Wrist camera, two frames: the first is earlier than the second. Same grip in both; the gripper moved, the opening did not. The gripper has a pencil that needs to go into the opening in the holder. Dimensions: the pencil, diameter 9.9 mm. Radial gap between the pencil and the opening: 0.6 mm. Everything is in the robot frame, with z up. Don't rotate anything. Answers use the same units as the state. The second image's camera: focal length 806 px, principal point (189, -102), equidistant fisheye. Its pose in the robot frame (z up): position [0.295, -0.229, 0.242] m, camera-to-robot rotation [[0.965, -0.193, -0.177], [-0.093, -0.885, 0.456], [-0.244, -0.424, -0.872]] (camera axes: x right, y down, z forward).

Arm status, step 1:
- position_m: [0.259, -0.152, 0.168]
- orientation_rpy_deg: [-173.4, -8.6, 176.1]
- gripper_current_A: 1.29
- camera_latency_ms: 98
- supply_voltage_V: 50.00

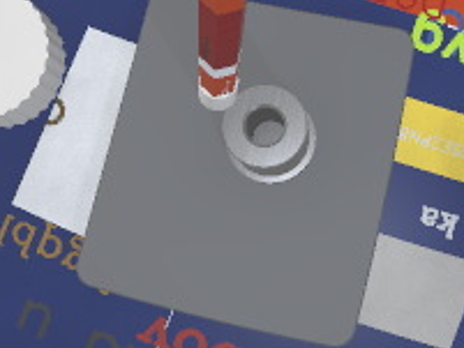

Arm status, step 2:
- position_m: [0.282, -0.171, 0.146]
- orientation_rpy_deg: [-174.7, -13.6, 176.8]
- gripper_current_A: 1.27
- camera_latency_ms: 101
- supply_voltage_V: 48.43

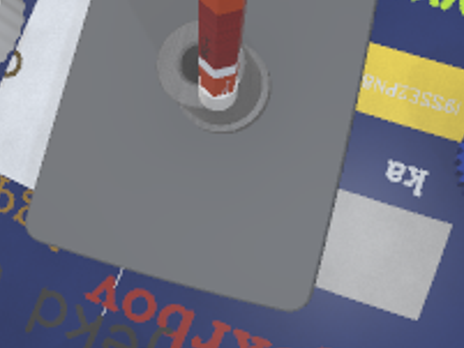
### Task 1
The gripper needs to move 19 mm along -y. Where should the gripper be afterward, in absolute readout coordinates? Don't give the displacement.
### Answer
[0.282, -0.190, 0.146]
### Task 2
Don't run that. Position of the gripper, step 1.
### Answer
[0.259, -0.152, 0.168]
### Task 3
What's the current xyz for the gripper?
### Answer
[0.282, -0.171, 0.146]
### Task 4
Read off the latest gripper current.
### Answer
1.27 A
